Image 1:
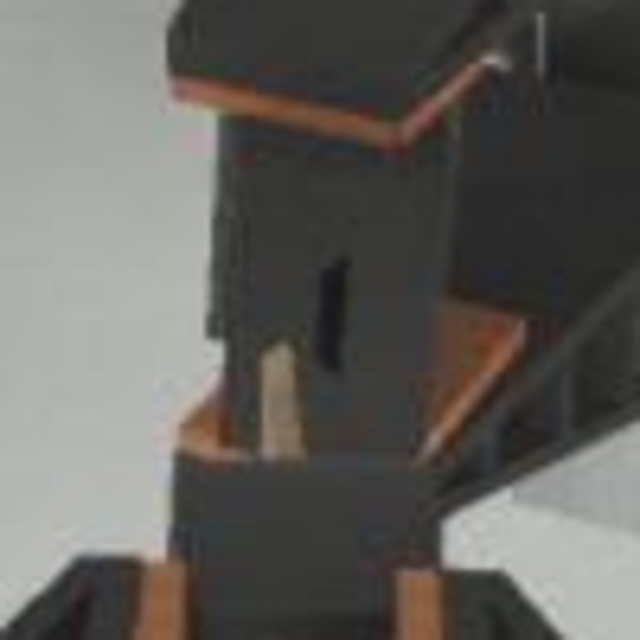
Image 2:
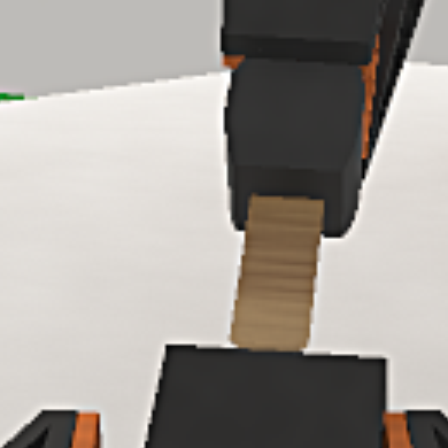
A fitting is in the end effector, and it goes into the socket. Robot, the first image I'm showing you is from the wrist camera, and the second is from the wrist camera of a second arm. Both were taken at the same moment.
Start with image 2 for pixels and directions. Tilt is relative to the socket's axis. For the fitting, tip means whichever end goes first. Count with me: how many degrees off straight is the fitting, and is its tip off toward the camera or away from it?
4 degrees, away from the camera.
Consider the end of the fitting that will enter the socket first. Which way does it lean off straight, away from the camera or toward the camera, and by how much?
Away from the camera, 4°
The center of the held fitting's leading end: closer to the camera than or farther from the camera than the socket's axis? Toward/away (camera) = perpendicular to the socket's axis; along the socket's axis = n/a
Farther
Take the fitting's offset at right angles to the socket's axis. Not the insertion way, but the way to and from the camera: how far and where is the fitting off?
3.2 mm too far from the camera
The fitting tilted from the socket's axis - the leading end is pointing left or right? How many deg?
1° right
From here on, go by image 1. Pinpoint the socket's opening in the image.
[331, 317]
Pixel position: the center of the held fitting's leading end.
[273, 398]
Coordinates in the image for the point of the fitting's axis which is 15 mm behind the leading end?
[289, 531]
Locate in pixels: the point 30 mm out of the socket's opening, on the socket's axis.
[328, 574]
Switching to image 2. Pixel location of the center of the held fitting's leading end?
[268, 348]
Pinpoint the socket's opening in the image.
[279, 393]
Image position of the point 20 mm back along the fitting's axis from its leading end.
[290, 180]
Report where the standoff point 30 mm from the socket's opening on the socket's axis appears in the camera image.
[315, 149]
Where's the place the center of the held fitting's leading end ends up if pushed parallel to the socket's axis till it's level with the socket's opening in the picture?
[258, 413]
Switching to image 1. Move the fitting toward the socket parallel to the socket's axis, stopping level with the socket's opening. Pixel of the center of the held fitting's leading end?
[276, 345]
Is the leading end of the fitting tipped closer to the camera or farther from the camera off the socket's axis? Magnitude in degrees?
1° closer
